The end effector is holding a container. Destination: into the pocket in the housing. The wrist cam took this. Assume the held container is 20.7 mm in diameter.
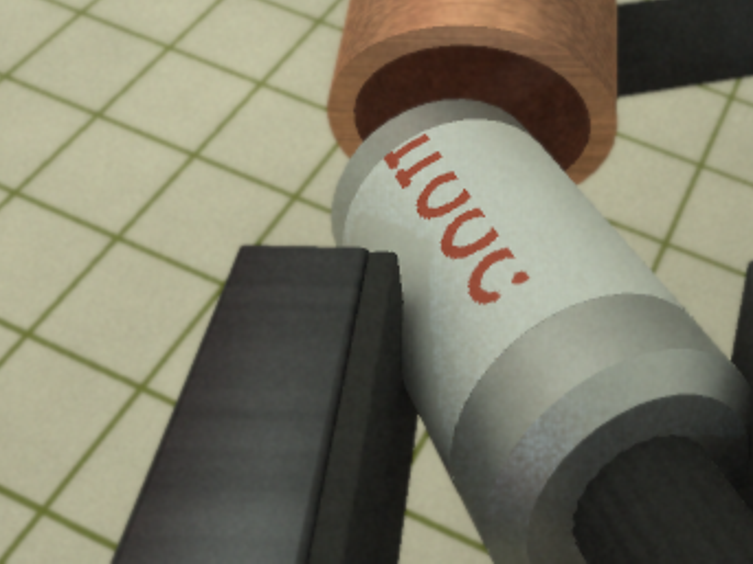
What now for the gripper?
Swing the container's back end 23 degrees left and 25 degrees to the far side, pivoting on its leading end. Move the container 3.1 mm right and 3.6 mm to the near side. Then slide it straight in.
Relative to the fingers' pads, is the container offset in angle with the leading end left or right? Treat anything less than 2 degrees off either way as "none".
left
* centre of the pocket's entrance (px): [472, 125]
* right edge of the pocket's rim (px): [589, 137]
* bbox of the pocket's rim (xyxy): [354, 45, 589, 194]
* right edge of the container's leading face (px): [512, 179]
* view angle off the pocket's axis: 51 degrees
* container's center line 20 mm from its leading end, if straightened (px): [407, 383]
